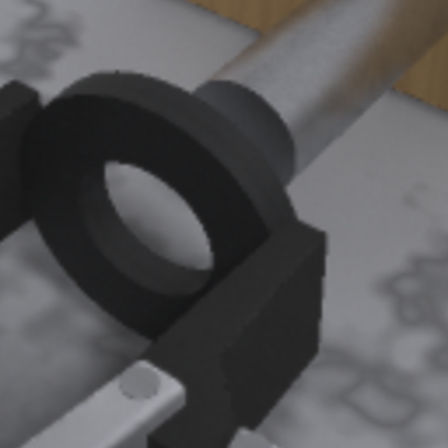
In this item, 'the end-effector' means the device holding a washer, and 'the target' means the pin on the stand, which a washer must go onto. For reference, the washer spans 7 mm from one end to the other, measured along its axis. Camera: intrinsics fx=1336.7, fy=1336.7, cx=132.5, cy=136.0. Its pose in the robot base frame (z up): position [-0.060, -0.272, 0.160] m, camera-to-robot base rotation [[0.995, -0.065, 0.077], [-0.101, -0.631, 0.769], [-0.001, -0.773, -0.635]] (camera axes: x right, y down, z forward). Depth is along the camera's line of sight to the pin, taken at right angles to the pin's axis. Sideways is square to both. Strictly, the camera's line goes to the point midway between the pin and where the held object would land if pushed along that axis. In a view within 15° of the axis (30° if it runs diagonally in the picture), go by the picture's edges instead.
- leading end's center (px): (169, 204)
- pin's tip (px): (240, 138)
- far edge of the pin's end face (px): (208, 166)
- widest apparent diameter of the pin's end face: 133 px
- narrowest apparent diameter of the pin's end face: 87 px
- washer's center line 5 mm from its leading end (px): (149, 224)
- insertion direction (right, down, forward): [0.62, -0.50, 0.61]
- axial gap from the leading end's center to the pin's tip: 19 mm
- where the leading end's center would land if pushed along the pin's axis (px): (244, 138)

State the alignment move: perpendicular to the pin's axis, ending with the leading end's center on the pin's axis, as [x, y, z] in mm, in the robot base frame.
[-0.6, 0.6, -0.5]

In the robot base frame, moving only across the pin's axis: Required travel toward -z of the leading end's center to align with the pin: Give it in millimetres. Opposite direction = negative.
1

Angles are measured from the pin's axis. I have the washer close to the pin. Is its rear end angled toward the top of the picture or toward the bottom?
Bottom

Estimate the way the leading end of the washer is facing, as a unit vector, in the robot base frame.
[0.65, 0.76, 0.01]
